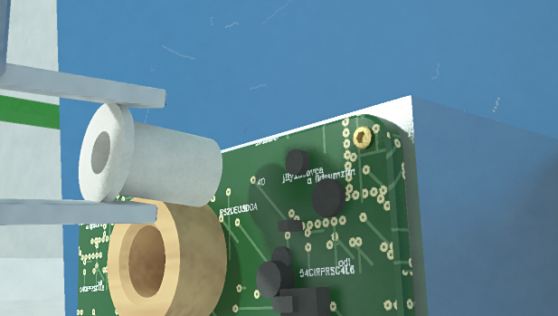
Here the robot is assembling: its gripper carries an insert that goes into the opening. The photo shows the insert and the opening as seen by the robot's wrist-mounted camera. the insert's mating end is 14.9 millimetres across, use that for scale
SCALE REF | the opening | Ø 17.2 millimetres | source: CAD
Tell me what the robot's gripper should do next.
Tilt the insert's rear end 4.2° toward the bottom of the picture and 4.6° to the near side, pivoting on its tip. Move the insert 20.6 mm toward the bottom of the picture and 23.5 mm to the far side. Then push it straight in.
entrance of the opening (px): (141, 261)
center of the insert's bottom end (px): (202, 172)
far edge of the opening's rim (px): (122, 258)
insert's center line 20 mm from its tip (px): (115, 155)
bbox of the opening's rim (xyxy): [122, 225, 161, 297]
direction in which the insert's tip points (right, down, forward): [0.76, 0.17, 0.63]
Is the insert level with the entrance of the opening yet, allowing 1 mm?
yes
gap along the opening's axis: 1.0 mm
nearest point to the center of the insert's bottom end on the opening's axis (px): (137, 261)
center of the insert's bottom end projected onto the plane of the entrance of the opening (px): (206, 172)
